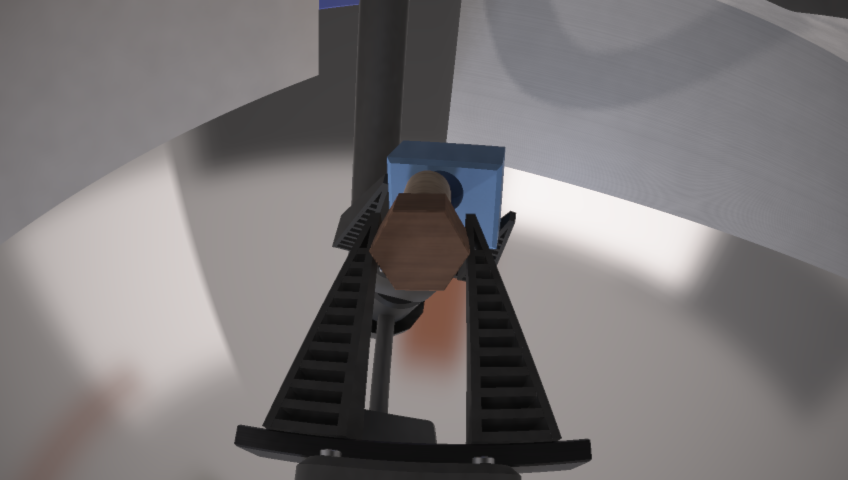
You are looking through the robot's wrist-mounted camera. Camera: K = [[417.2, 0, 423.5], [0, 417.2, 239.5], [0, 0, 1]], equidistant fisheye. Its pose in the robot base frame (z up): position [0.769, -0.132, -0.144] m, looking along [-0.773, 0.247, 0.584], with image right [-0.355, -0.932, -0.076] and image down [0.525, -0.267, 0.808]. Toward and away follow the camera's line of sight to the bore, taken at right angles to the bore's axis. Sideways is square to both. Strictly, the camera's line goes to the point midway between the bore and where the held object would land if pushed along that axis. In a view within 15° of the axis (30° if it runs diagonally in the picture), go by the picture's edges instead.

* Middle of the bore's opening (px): (440, 192)
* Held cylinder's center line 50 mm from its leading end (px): (421, 234)
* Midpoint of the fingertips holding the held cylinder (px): (423, 218)
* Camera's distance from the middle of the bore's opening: 18.6 cm
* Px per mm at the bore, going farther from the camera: 2.0
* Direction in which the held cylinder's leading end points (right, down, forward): [0.05, -0.38, 0.92]
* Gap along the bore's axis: 0.002 m
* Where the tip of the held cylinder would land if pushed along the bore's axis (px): (428, 190)
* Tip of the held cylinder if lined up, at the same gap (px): (439, 194)
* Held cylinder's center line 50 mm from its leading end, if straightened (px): (395, 249)

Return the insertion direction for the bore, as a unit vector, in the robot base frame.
[-0.99, 0.13, 0.09]

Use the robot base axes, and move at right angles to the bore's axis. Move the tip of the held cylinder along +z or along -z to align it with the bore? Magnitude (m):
0.000 m

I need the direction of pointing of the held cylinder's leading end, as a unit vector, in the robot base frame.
[-0.93, 0.29, 0.22]

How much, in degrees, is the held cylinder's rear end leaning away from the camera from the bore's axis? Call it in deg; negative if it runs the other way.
-11

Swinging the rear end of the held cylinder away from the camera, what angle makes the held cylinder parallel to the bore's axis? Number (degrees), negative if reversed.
11

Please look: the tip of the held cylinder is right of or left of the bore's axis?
Left

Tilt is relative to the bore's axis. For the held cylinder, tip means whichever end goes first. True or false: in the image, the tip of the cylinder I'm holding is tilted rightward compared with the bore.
False
